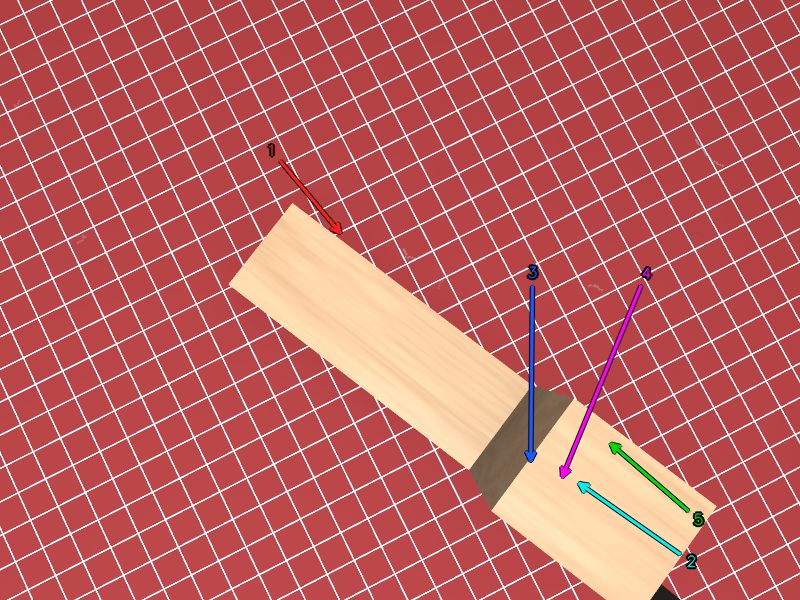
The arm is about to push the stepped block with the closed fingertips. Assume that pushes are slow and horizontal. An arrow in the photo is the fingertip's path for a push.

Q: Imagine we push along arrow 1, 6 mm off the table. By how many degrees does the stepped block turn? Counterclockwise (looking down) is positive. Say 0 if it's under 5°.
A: 0
